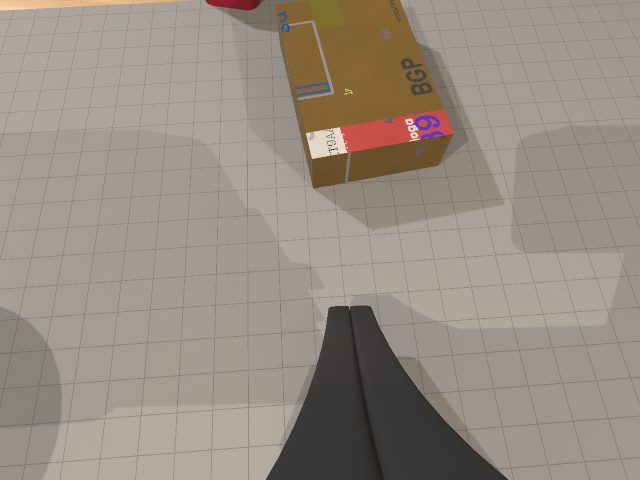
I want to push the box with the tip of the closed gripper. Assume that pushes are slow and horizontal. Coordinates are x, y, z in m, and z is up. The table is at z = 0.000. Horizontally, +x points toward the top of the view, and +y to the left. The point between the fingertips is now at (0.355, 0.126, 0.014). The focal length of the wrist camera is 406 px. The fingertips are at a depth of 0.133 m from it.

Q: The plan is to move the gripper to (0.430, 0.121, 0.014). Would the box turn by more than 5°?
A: No

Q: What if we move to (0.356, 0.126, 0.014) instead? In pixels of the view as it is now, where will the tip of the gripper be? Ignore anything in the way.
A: (349, 308)
